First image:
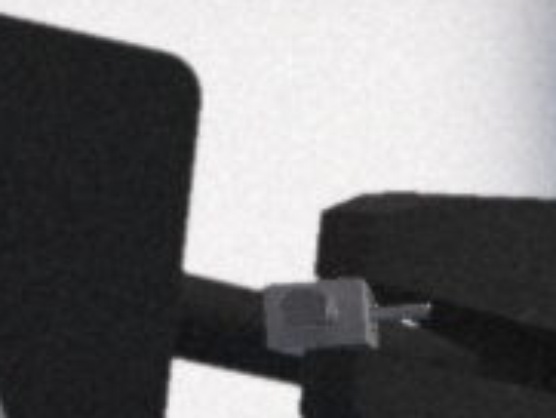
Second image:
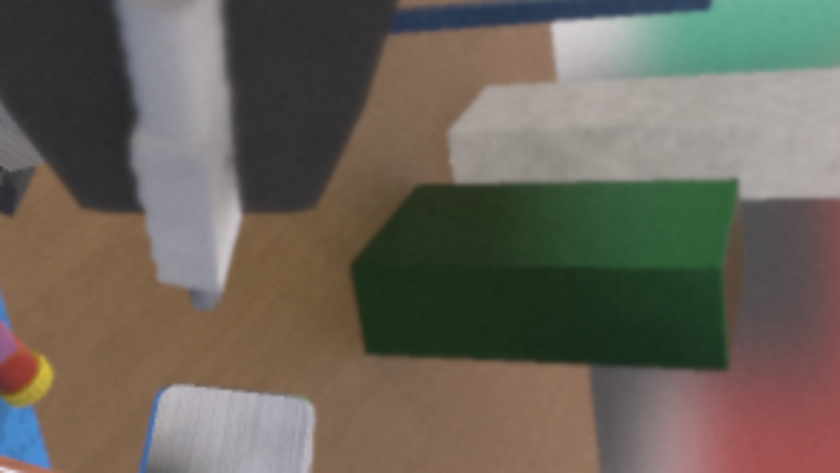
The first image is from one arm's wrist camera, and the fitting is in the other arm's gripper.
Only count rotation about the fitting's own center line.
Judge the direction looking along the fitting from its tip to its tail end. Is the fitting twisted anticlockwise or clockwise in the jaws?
anticlockwise

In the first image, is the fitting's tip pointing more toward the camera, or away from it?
toward
